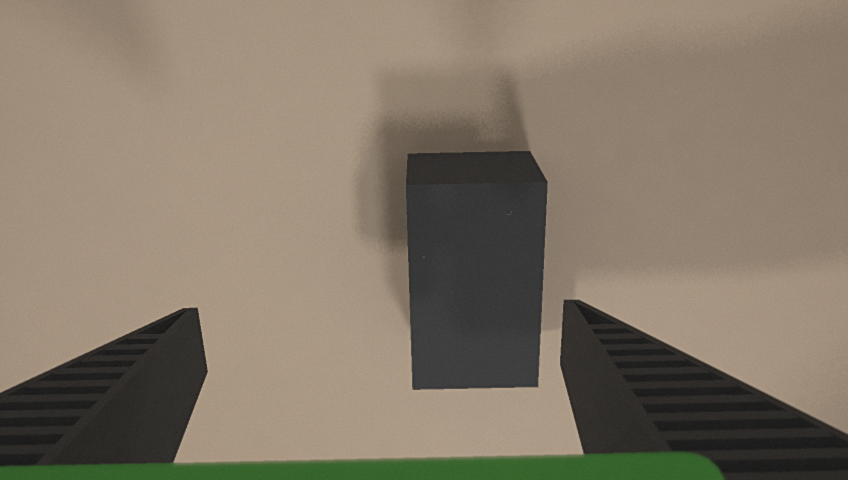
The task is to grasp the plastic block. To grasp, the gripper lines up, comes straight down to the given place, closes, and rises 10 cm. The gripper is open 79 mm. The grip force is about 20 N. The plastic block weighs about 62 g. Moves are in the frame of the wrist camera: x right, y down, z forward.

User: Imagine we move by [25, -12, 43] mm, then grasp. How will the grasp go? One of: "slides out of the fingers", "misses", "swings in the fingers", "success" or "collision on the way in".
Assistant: success
